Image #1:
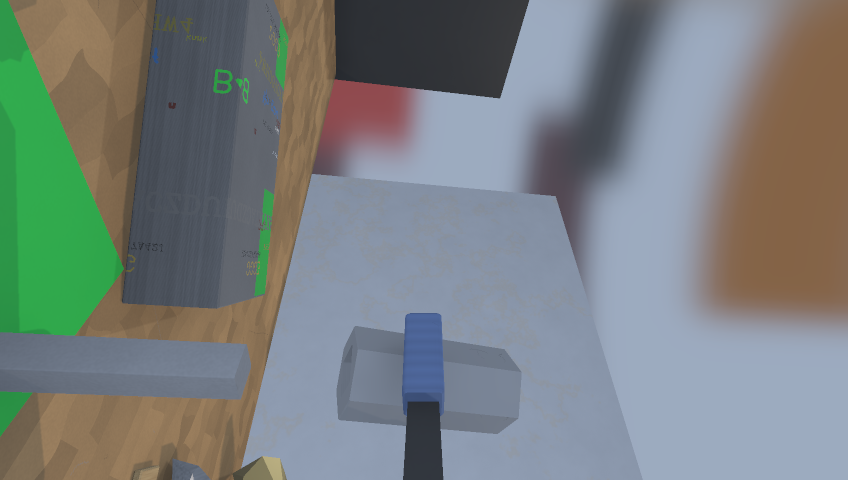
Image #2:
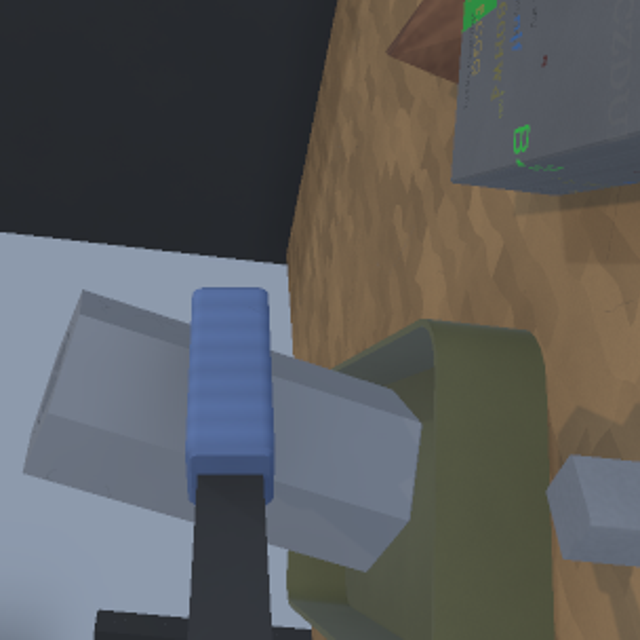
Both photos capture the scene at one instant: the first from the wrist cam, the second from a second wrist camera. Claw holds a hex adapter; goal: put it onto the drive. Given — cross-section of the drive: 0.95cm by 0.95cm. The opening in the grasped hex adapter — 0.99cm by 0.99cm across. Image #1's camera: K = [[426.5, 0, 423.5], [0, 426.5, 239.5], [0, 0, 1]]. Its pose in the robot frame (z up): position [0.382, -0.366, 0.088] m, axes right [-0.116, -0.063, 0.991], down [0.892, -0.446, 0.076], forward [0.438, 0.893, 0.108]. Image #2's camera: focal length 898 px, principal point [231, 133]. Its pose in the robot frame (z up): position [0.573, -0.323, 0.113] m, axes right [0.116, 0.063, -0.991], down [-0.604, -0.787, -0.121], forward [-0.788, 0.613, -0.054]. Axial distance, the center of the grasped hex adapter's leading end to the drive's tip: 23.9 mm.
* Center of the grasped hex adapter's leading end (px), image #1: [346, 371]
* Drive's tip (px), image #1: [243, 371]
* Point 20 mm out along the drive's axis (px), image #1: [329, 375]
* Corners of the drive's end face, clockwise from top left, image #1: [246, 342], [251, 366], [240, 400], [234, 378]
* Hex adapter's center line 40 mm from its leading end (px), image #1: [490, 389]
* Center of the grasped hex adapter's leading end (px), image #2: [381, 477]
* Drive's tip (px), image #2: [567, 506]
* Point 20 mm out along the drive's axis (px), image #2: [413, 490]
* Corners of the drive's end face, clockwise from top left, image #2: [571, 452], [592, 524], [563, 561], [545, 490]
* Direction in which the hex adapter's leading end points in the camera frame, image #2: [0.93, 0.33, 0.15]
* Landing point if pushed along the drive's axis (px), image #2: [565, 496]
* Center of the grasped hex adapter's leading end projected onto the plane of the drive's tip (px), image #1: [245, 367]

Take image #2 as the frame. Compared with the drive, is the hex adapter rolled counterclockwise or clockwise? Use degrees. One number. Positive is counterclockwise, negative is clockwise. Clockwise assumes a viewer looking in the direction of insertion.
6

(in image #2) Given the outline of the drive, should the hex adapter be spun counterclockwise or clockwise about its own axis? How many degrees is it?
Clockwise, 6°

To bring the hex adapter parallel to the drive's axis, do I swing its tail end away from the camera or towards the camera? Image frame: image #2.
Away

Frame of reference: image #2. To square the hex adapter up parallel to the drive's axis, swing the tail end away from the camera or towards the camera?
Away

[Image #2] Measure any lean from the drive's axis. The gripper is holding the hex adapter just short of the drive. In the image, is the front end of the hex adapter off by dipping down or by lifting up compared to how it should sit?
down

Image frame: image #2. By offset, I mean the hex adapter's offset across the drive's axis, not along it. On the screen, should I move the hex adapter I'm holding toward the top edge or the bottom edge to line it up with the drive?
bottom

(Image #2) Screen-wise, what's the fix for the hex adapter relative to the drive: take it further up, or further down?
Take it further down on the screen.

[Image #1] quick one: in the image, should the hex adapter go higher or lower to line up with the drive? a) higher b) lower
b

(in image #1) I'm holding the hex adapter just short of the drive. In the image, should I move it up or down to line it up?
down

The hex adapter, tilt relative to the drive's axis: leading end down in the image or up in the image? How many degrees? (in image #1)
Up, 4°

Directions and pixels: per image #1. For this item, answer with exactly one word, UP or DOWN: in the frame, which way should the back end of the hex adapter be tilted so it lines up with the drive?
UP
